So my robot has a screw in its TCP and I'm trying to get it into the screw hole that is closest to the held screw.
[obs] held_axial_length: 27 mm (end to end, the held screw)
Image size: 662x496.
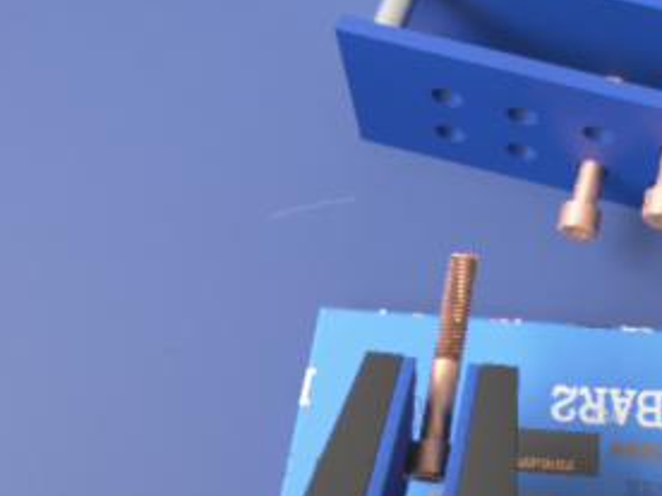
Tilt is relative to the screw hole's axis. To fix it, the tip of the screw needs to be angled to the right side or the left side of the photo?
It needs to be angled to the right side.
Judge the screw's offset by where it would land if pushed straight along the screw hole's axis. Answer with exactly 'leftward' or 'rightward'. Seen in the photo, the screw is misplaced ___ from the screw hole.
leftward
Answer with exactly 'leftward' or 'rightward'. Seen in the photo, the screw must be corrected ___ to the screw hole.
rightward
